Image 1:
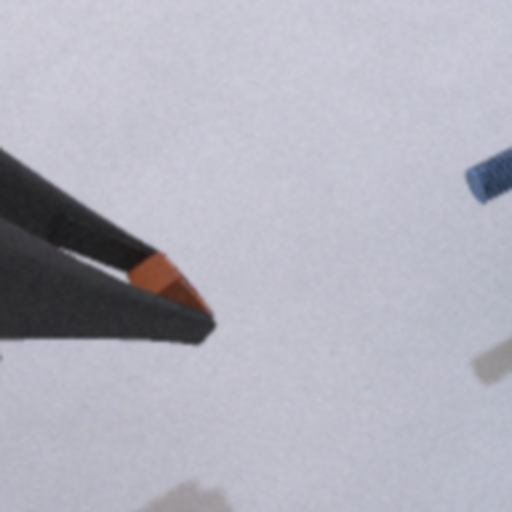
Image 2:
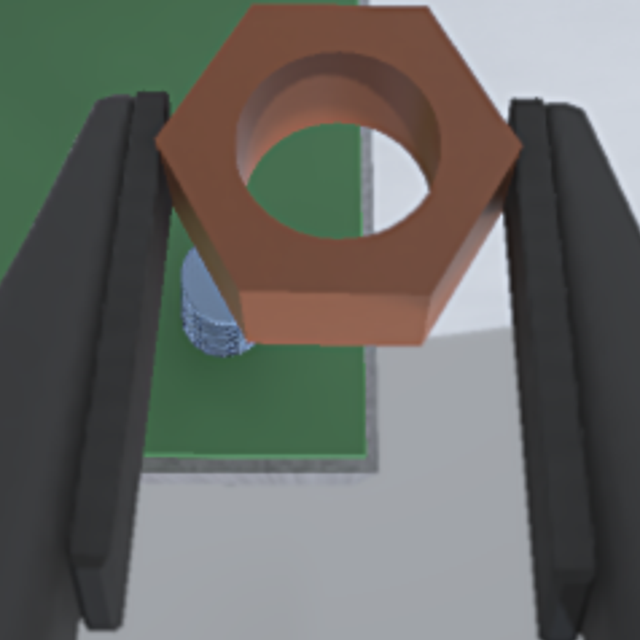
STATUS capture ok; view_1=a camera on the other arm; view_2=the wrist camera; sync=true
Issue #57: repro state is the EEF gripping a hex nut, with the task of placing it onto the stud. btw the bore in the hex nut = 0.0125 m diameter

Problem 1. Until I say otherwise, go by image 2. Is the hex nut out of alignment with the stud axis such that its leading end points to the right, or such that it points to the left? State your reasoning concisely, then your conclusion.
Leading end at (336, 207)
10 mm back along its center line: (337, 143)
If it were straight, that would be at (352, 169)
The difference has a component of 14.1 px to the left
At about 16.49 px/mm, that's 14.1 / 16.49 = 0.9 mm
Its tail end leans asin(0.9 / 10) = 5° that way, so its leading end points to the right
So: right

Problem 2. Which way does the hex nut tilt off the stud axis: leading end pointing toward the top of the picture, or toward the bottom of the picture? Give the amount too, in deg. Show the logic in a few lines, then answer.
Leading end at (336, 207)
10 mm back along its center line: (337, 143)
If it were straight, that would be at (352, 169)
The difference has a component of 26.0 px toward the top of the picture
At about 15.99 px/mm, that's 26.0 / 15.99 = 1.6 mm
Its tail end leans asin(1.6 / 10) = 9° that way, so its leading end points toward the bottom of the picture
So: down, 9 deg

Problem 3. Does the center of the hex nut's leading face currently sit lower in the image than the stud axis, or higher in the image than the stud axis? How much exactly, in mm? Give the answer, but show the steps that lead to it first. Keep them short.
Leading end at (336, 207), stud at (229, 277)
Gap along the axis ≈ 82.6 mm
Pushed straight on, it lands at (270, 366)
Its miss has a component of 88.5 px toward the bottom of the picture
Scale that way ≈ 8.33 px/mm
Offset = 88.5 / 8.33 = 10.6 mm
So: lower, 10.6 mm
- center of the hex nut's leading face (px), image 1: (188, 283)
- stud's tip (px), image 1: (474, 187)
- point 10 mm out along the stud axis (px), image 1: (445, 201)
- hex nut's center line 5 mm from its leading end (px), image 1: (171, 295)
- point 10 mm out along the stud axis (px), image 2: (232, 261)
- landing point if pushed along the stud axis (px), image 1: (461, 151)

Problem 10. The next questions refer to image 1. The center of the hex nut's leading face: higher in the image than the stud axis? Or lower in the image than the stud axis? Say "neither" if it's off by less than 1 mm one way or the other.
higher

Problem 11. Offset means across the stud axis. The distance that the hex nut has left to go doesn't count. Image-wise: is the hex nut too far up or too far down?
Too far up
